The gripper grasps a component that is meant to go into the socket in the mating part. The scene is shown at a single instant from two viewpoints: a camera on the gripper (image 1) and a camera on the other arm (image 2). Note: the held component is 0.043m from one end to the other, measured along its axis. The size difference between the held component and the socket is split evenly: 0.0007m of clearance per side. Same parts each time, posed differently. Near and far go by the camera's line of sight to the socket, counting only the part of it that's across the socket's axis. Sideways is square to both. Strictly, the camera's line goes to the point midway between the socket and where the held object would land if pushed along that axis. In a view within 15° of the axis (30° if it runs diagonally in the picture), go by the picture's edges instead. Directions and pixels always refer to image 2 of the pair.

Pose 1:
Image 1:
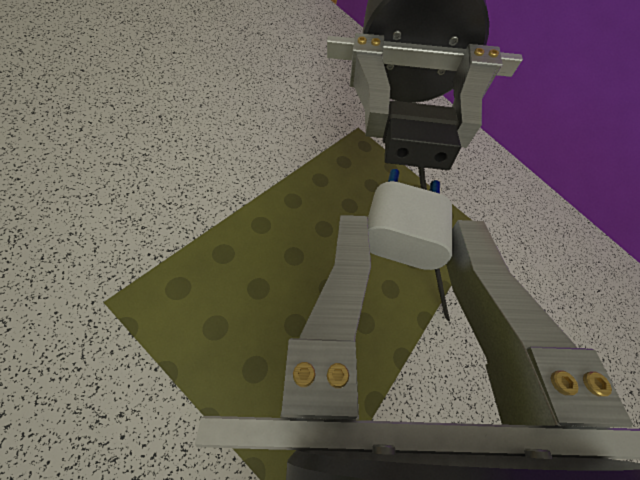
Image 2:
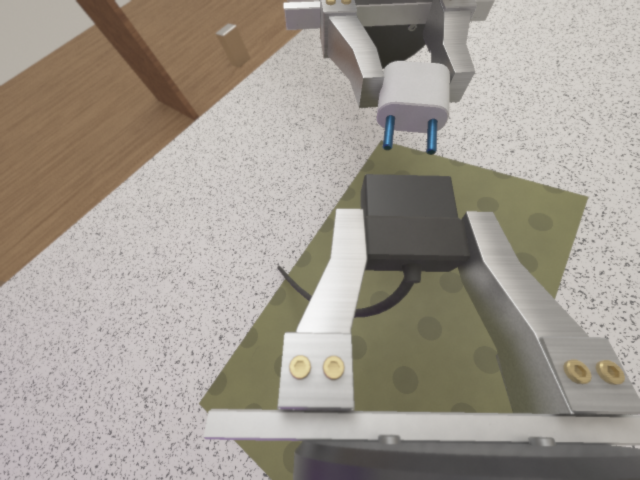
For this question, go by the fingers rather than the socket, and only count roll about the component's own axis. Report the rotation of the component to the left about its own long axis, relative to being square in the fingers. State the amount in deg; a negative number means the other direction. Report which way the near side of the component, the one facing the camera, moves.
4

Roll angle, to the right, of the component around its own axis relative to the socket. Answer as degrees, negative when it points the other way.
-4
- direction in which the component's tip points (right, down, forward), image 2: [-0.16, 0.93, -0.34]

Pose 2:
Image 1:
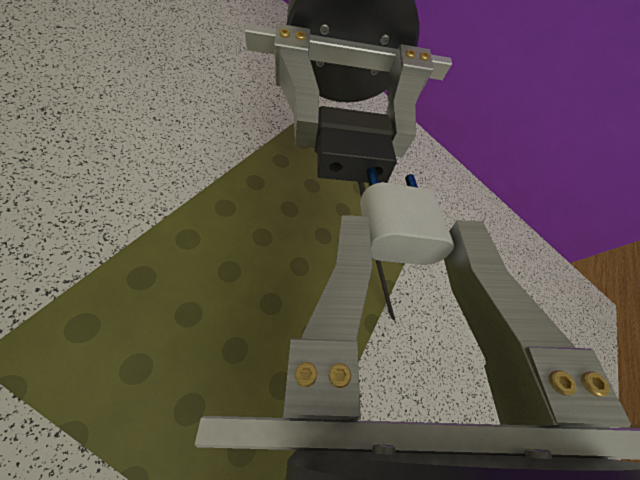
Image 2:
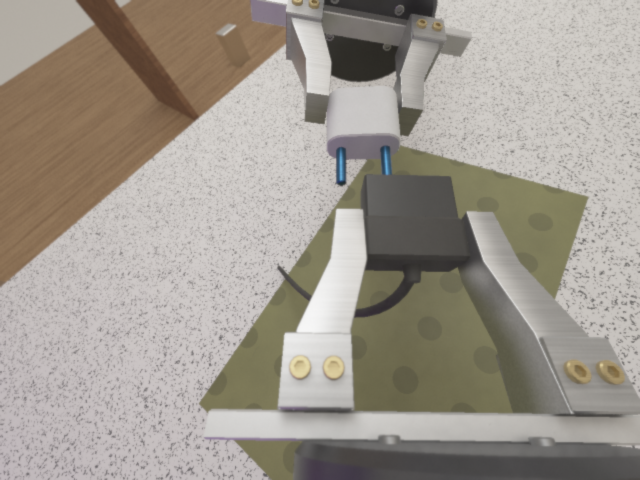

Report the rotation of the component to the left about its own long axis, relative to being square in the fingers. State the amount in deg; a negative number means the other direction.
11

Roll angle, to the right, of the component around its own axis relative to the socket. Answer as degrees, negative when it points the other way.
-5
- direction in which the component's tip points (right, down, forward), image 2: [-0.01, 0.94, -0.33]

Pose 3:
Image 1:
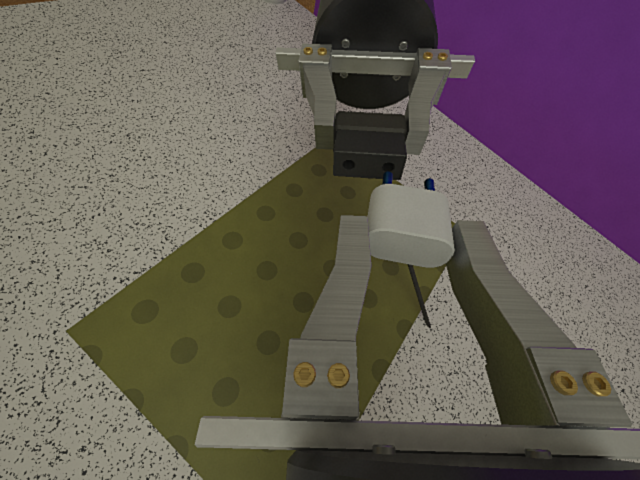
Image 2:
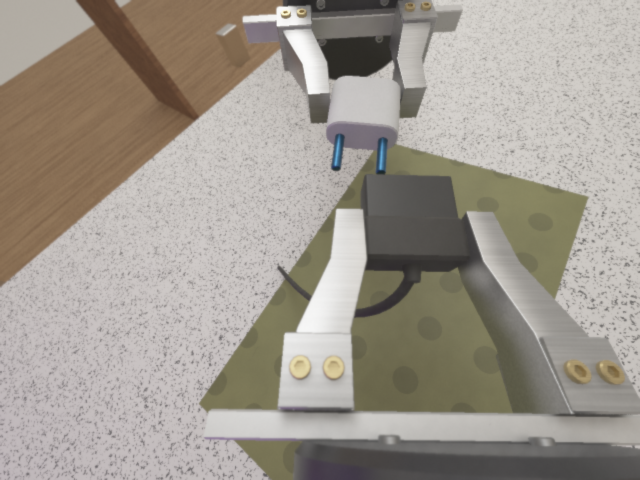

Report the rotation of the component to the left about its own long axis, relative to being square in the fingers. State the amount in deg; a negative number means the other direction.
1

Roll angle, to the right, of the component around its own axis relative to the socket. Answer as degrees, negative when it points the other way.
-2
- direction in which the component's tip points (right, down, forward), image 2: [-0.12, 0.94, -0.32]

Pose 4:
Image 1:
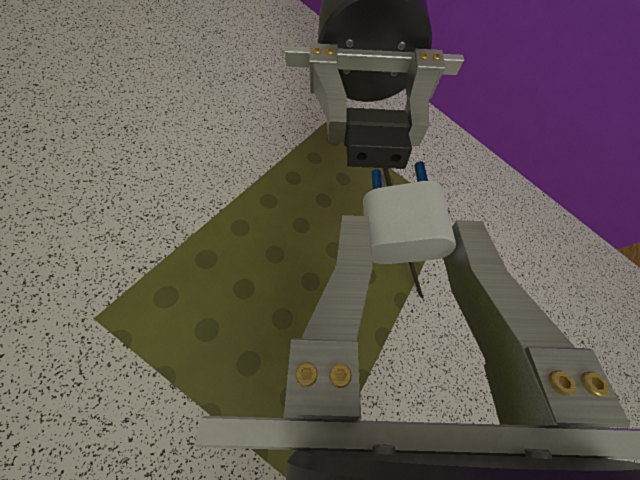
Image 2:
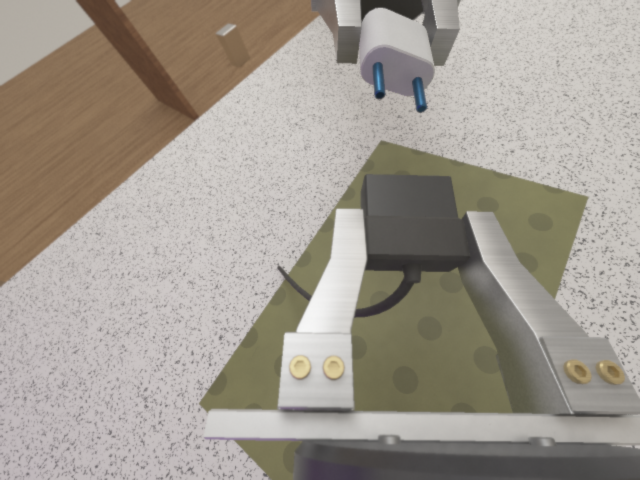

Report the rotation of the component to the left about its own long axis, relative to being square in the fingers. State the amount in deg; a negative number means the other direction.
-18

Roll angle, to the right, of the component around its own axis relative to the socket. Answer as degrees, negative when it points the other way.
18
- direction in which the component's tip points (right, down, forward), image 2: [-0.02, 0.91, -0.42]

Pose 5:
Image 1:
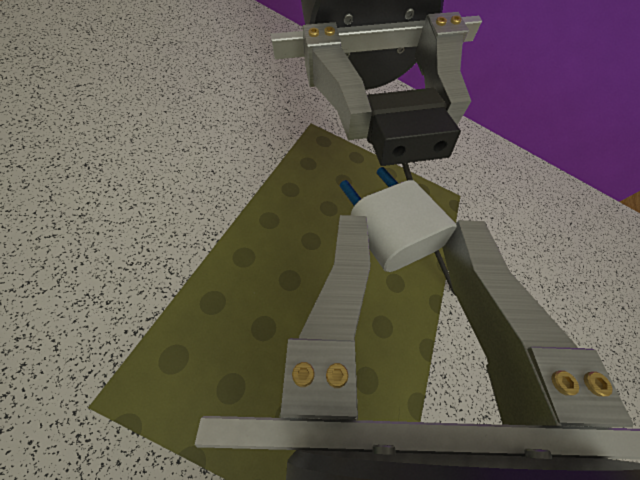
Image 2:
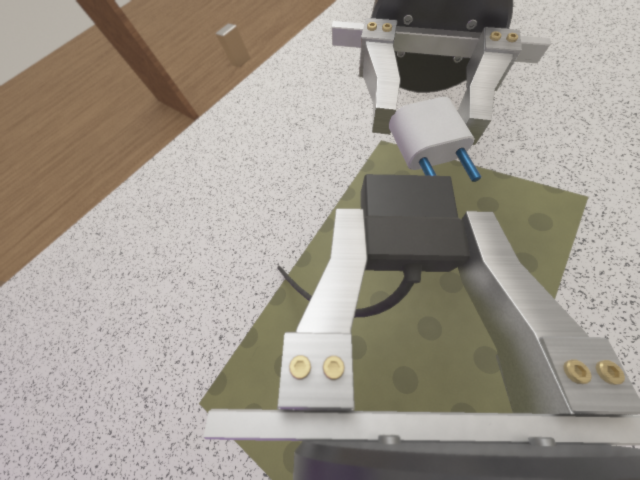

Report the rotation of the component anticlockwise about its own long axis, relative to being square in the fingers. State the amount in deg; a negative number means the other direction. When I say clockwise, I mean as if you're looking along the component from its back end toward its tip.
3

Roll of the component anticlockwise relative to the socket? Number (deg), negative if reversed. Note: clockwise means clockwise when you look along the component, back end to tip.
-1
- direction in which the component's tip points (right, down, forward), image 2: [0.28, 0.89, -0.36]

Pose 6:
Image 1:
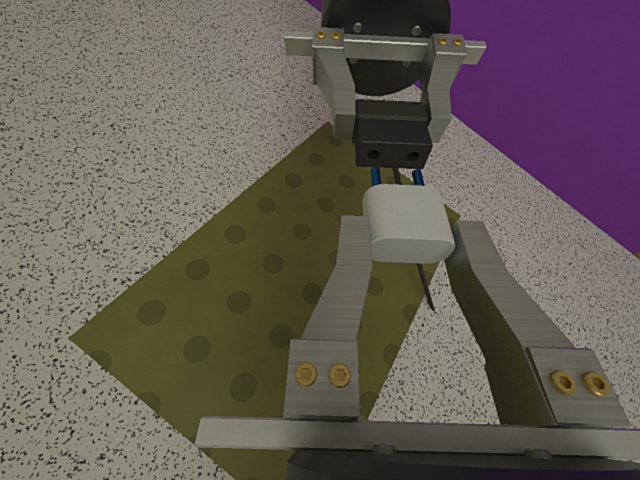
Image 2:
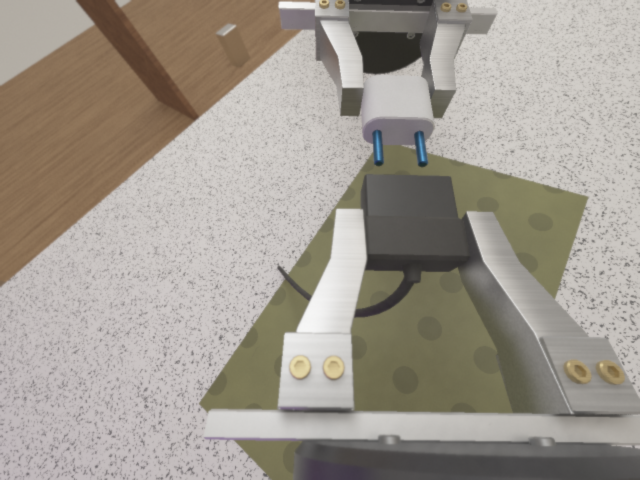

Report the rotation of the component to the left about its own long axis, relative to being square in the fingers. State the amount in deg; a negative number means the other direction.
0

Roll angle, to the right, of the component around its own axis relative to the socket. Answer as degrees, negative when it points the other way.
0
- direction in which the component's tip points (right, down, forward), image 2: [-0.02, 0.93, -0.38]
